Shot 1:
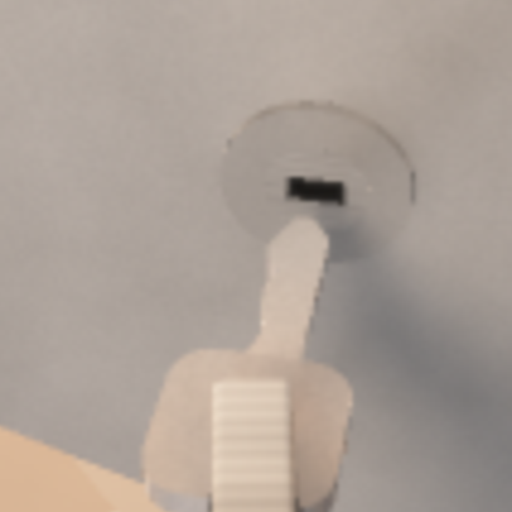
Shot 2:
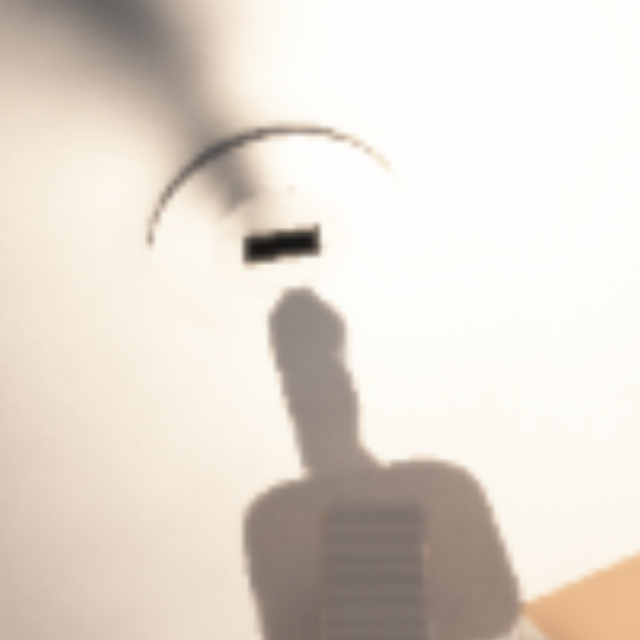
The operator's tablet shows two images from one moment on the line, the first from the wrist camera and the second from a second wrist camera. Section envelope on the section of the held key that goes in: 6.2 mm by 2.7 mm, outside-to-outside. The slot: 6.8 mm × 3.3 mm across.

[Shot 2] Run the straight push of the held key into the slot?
Yes. It's lined up and straight, so slide it straight in.
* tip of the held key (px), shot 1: (305, 227)
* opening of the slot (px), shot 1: (315, 190)
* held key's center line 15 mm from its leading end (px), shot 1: (279, 323)
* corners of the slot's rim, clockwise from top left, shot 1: (286, 175), (346, 183), (344, 205), (286, 197)
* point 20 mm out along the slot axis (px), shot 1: (282, 313)
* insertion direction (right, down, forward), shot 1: [0.20, -0.74, 0.64]
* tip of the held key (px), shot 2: (297, 299)
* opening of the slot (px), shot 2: (282, 245)
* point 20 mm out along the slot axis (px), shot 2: (330, 408)
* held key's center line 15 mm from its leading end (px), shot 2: (335, 426)
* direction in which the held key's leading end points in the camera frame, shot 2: [-0.23, -0.74, 0.63]
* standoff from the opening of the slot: 6.7 mm
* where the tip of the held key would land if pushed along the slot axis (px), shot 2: (282, 247)
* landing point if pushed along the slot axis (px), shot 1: (315, 188)
